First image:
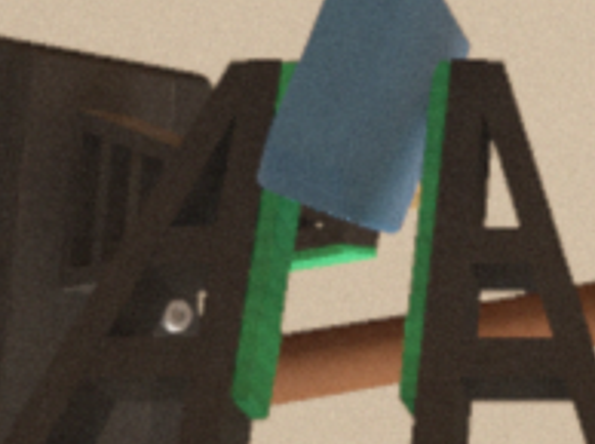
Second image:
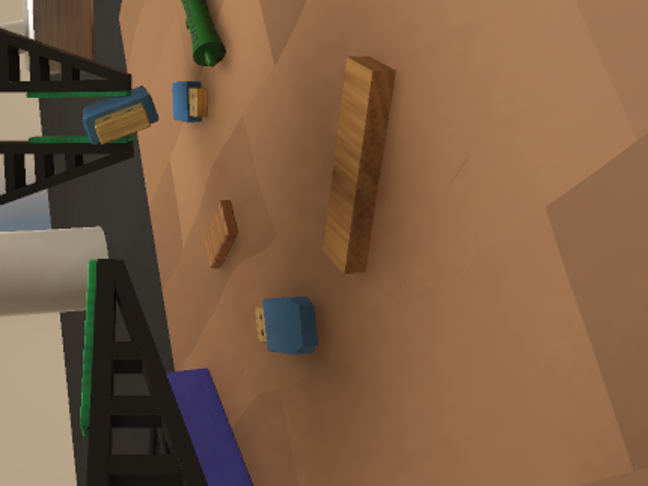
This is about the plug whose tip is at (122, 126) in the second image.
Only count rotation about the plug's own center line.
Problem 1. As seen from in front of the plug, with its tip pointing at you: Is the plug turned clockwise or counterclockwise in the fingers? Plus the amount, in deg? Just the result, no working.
18.8 degrees counterclockwise

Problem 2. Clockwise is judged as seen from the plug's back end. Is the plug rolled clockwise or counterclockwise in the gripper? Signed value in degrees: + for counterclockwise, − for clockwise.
-18.8

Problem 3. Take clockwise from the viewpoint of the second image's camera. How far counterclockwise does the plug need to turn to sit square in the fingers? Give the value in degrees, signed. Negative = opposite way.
-18.8

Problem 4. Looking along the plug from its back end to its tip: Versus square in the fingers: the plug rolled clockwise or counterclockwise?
clockwise
